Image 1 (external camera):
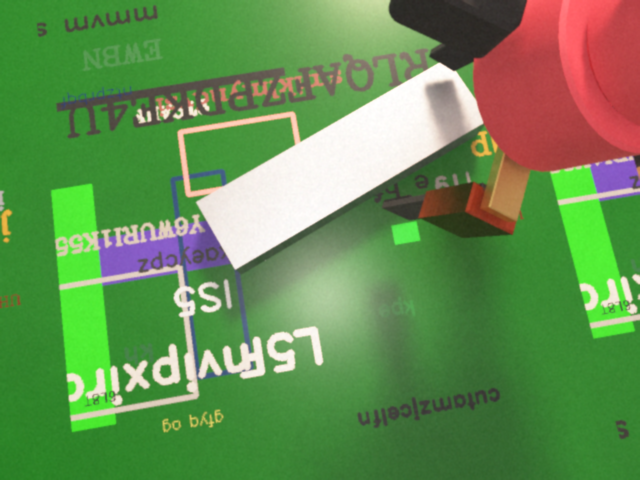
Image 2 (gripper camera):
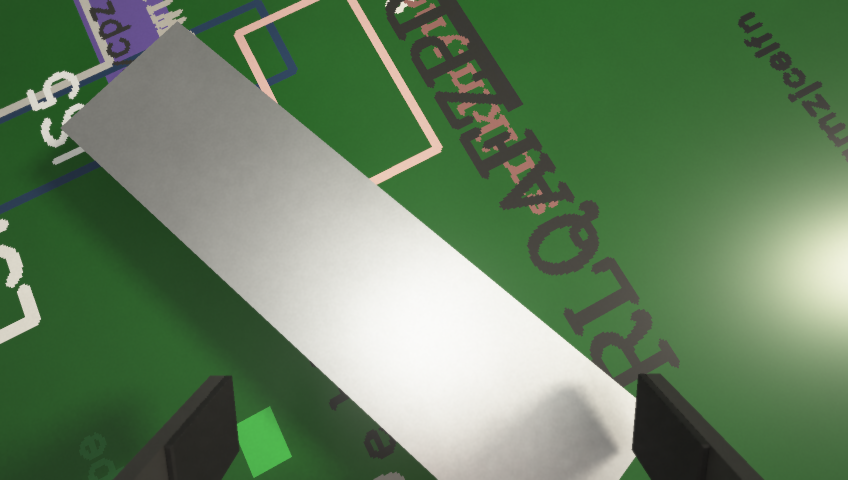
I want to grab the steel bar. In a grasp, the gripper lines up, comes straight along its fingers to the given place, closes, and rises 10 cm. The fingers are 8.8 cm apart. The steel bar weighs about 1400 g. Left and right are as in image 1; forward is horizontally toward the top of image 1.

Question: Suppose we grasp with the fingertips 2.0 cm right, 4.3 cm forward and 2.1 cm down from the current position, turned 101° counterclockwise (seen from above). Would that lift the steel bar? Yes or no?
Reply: No
